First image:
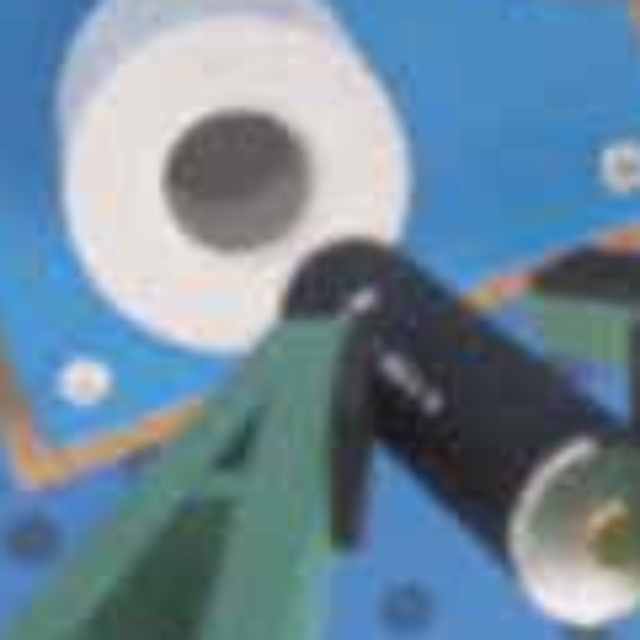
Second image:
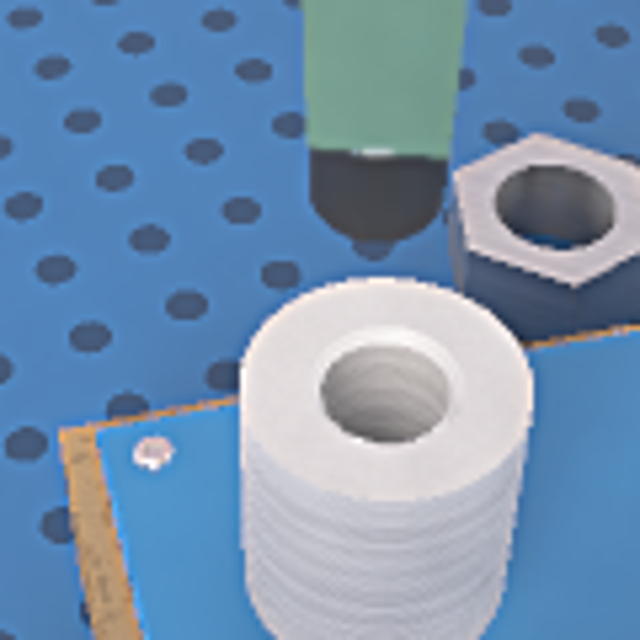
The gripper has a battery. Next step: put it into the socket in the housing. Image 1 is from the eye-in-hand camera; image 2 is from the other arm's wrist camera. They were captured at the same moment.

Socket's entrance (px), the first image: [238, 185]
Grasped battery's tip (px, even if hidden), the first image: [350, 308]
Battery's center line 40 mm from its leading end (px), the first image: [579, 506]
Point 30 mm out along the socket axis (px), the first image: [274, 297]
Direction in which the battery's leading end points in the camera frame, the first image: [-0.36, -0.20, 0.91]
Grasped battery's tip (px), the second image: [377, 190]
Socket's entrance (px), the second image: [386, 384]
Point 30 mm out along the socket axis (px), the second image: [402, 132]
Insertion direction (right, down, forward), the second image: [-0.03, 0.59, 0.81]
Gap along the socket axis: 29 mm
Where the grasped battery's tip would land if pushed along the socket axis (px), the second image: [365, 427]
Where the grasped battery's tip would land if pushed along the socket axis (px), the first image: [305, 202]
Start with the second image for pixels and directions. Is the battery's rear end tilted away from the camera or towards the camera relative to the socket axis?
Towards
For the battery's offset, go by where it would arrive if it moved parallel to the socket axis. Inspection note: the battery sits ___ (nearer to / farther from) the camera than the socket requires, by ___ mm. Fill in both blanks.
Nearer to, 5 mm
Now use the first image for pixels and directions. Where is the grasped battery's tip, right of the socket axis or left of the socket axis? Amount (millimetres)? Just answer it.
Right, 4 mm
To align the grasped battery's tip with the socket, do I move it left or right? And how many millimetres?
Left, 4 mm
